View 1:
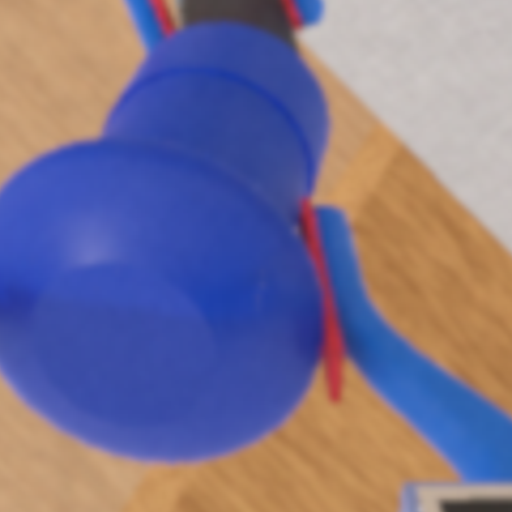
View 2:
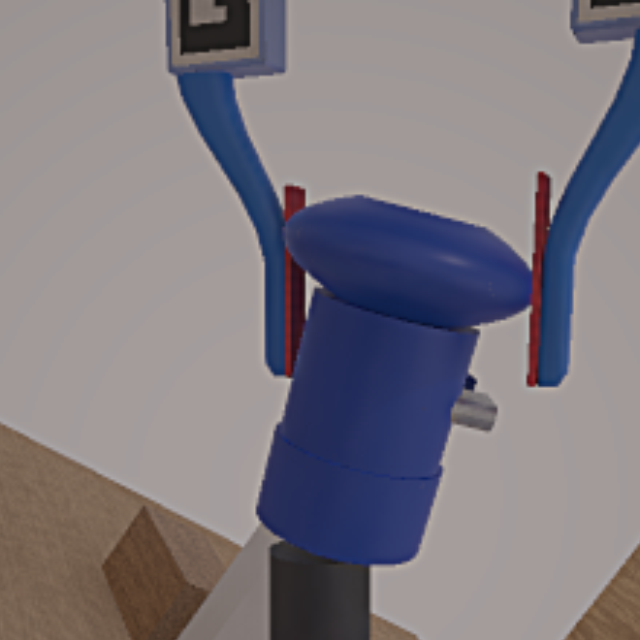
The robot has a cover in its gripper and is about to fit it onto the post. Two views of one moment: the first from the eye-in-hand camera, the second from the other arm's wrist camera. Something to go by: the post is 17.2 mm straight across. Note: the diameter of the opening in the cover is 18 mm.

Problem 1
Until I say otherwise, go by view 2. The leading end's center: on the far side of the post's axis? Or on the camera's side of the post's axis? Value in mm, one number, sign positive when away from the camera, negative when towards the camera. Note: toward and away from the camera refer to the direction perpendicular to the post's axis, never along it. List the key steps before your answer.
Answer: View 2: leading end at (337, 529), post at (319, 549)
View 1: leading end at (228, 115), post at (248, 100)
Let g be the gap along the axis, d the offset away from view 2's camera, and s the offset to the right in view 2
s ≈ 2.9 mm
In view 2 it looks 3.3 mm out along the axis: 0.96 g + 0.27 d = 3.3
In view 1 it looks 1.6 mm out along the axis: 0.46 g + 0.87 d + 0.19 s = 1.6
Solving: g = 3.6 mm, d = -0.7 mm
Answer: -0.7
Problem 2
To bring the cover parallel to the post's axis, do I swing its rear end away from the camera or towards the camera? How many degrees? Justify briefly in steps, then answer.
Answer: If it were straight, the cover would be seen about 75° from end-on
It's seen about 70° from end-on
Its rear end leans 75 - 70 = 5° towards the camera, so its leading end points away from the camera
Answer: 5 degrees away
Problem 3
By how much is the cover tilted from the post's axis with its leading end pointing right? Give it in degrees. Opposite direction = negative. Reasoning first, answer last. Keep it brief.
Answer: Leading end at (337, 529)
50 mm back along its center line: (420, 221)
If it were straight, that would be at (338, 212)
The difference has a component of 80.5 px right
At about 6.66 px/mm, that's 80.5 / 6.66 = 12.1 mm
Its rear end leans asin(12.1 / 50) = 14° that way, so its leading end points left
Answer: -14
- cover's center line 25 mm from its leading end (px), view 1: (185, 210)
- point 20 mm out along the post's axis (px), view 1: (260, 175)
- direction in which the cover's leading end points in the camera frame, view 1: [0.25, -0.34, 0.91]
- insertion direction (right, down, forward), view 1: [-0.02, -0.36, 0.93]
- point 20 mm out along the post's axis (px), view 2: (319, 430)
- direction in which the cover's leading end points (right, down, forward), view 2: [-0.24, 0.92, 0.31]
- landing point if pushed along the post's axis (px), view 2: (337, 550)
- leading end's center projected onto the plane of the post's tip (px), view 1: (227, 103)
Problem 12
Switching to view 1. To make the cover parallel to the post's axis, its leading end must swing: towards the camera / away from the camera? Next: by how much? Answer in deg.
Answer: 3 degrees towards
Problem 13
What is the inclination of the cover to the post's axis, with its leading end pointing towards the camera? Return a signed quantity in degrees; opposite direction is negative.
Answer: -3
